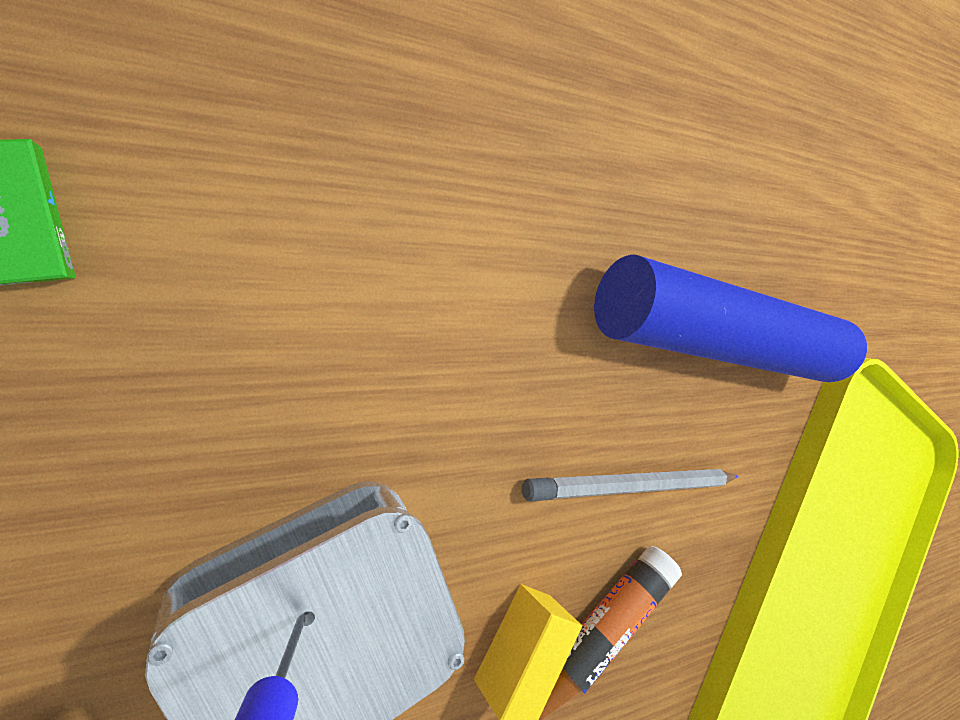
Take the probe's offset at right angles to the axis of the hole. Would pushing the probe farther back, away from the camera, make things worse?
No
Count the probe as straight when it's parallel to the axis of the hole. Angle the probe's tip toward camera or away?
toward
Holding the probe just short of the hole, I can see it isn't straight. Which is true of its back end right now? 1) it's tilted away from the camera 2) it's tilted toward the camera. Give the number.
2
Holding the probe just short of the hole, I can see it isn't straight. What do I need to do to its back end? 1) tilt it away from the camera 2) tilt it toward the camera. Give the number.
1
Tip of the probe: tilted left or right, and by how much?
Right by 15°
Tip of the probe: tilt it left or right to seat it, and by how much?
Left by 15°
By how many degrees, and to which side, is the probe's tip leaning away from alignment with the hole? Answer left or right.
15 degrees, right
